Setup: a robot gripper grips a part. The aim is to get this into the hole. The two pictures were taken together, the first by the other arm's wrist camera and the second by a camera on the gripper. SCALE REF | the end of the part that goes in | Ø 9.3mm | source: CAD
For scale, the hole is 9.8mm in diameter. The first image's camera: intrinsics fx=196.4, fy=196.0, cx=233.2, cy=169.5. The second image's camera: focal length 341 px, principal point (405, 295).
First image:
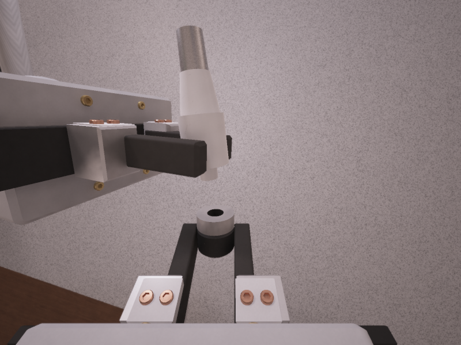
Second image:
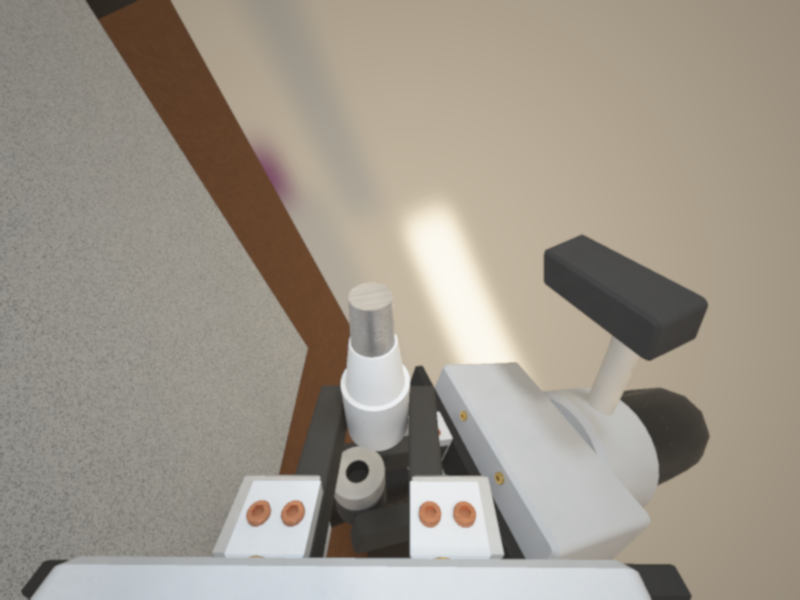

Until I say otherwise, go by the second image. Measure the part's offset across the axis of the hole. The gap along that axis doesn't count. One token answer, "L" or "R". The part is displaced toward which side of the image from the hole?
R

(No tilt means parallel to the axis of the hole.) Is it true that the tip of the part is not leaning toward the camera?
Yes

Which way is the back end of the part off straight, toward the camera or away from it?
Toward the camera, by 6°.
